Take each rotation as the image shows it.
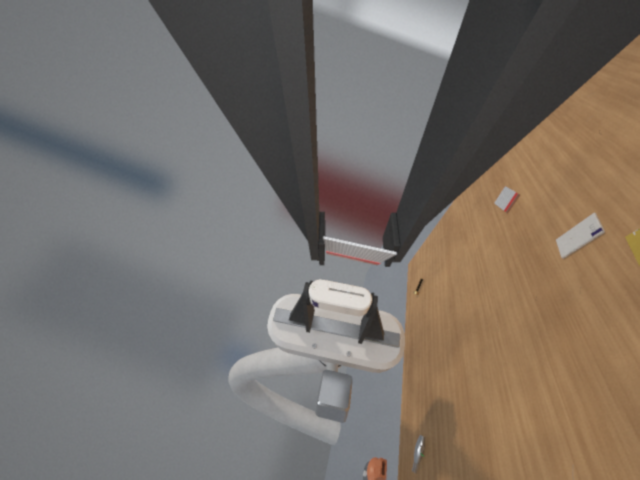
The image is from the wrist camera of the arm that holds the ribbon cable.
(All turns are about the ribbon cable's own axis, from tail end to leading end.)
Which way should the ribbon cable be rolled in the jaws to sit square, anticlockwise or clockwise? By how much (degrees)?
anticlockwise, 11.7°
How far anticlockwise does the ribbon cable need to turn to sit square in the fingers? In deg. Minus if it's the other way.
+11.7
